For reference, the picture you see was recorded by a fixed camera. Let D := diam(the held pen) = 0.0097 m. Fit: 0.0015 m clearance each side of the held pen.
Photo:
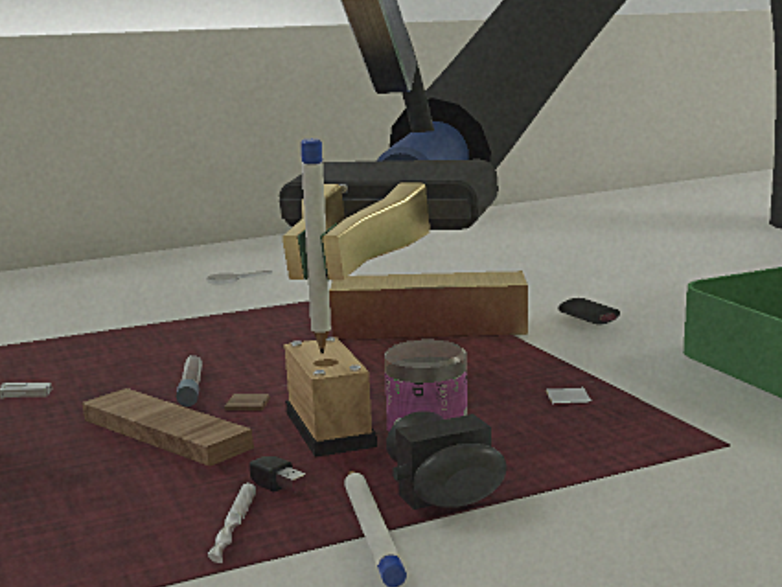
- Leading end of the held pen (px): [322, 353]
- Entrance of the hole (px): [325, 362]
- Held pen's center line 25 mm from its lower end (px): [319, 306]
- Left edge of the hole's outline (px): [313, 363]
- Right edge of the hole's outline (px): [338, 362]
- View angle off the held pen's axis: 70 deg
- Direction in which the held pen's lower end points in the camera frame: [-0.01, 0.90, 0.43]
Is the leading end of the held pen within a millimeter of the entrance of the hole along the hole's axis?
No
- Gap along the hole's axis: 6.1 mm
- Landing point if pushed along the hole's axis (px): [323, 365]
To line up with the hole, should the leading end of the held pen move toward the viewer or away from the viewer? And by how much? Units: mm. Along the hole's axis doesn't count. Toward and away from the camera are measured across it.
Hard to tell from this view: somewhere between 7.0 mm toward and 6.0 mm away. I'd look again from closer, or from another side.
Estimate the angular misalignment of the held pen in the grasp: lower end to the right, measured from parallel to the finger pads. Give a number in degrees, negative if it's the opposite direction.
-4
